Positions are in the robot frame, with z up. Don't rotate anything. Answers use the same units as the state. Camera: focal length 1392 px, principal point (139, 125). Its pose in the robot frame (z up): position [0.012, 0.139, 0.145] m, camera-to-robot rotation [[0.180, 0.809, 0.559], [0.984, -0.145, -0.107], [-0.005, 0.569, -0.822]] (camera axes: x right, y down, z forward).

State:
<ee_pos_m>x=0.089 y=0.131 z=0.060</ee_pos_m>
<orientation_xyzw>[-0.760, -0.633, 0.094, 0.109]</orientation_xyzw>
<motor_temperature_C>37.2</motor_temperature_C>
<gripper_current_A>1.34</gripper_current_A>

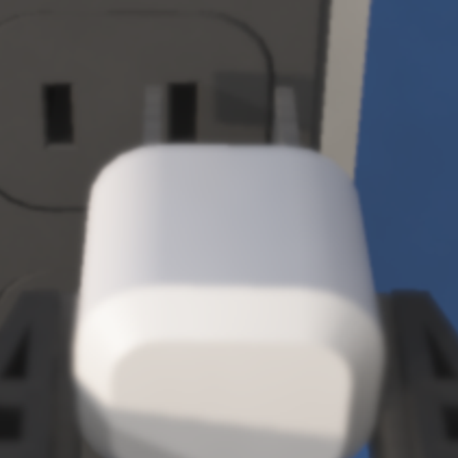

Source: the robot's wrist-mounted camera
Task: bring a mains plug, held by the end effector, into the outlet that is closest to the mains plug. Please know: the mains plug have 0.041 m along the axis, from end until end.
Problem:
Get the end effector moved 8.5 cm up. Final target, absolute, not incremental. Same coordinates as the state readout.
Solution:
x=0.089 y=0.131 z=0.145
